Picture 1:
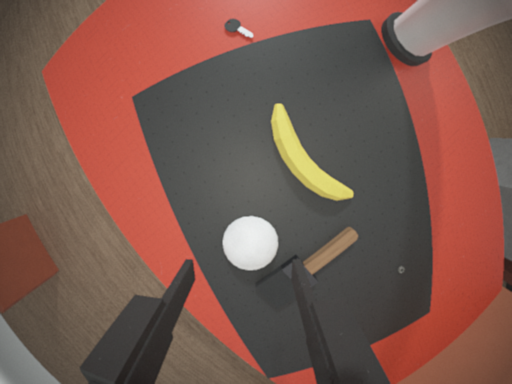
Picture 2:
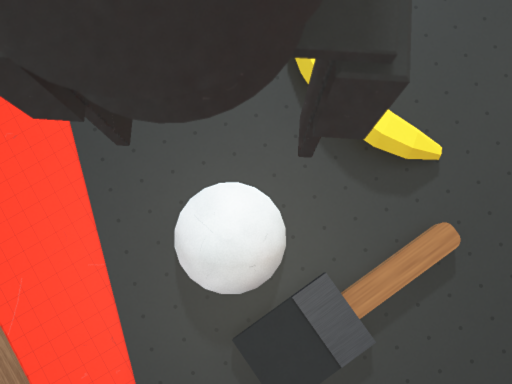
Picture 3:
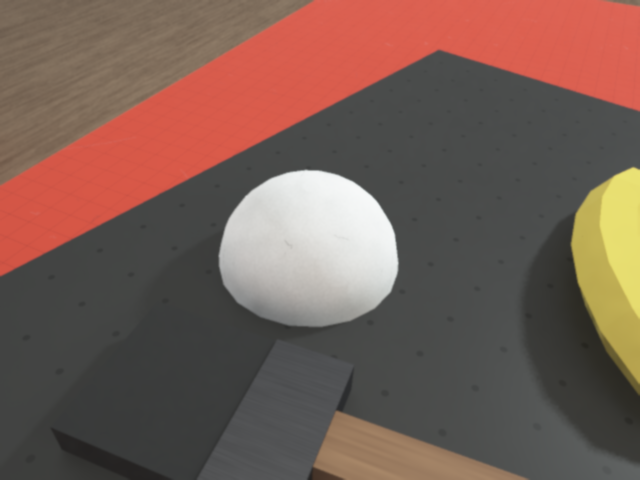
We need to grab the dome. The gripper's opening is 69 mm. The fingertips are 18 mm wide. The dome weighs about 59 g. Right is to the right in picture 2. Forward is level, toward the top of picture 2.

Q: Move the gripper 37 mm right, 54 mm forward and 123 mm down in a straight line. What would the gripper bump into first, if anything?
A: The banana
